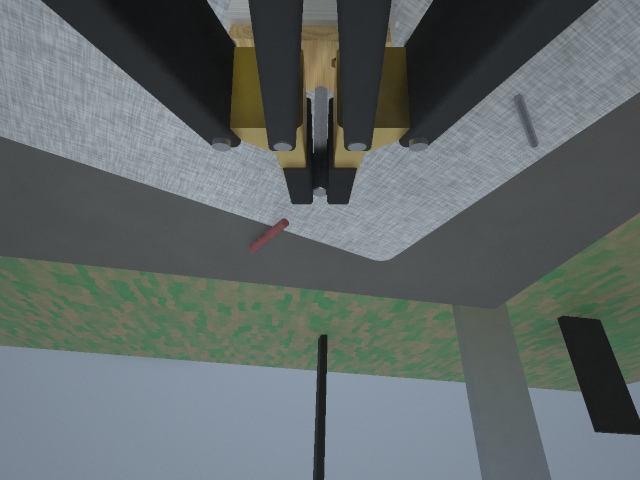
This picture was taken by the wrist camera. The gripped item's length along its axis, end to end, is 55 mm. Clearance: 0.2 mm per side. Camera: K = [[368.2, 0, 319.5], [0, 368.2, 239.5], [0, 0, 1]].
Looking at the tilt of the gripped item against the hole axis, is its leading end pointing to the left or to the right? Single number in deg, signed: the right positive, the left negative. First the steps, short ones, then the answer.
Leading end at (321, 91)
50 mm back along its center line: (319, 181)
If it were straight, that would be at (316, 175)
The difference has a component of 3.2 px to the right
At about 2.72 px/mm, that's 3.2 / 2.72 = 1.2 mm
Its back end leans asin(1.2 / 50) = 1° that way, so its leading end points to the left
Final answer: -1
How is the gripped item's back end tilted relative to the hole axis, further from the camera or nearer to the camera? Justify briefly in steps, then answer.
Leading end at (321, 91)
50 mm back along its center line: (319, 181)
If it were straight, that would be at (316, 175)
The difference has a component of 6.1 px further from the camera
At about 1.86 px/mm, that's 6.1 / 1.86 = 3.3 mm
Its back end leans asin(3.3 / 50) = 4° that way, so its leading end points nearer to the camera
Final answer: Further
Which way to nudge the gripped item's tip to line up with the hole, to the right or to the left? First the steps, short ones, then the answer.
Leading end at (321, 91), hole at (337, 63)
Gap along the axis ≈ 27.8 mm
Pushed straight in, it lands at (323, 55)
Its miss has a component of 14.5 px to the left
Scale that way ≈ 2.07 px/mm
Offset = 14.5 / 2.07 = 7.0 mm
Final answer: Right
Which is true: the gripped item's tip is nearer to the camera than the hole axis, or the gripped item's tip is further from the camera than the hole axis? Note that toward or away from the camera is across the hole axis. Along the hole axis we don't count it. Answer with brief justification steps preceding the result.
Leading end at (321, 91), hole at (337, 63)
Gap along the axis ≈ 27.8 mm
Pushed straight in, it lands at (323, 55)
Its miss has a component of 7.6 px nearer to the camera
Scale that way ≈ 1.98 px/mm
Offset = 7.6 / 1.98 = 3.8 mm
Final answer: Nearer
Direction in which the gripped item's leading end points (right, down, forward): [0.01, -0.87, 0.49]
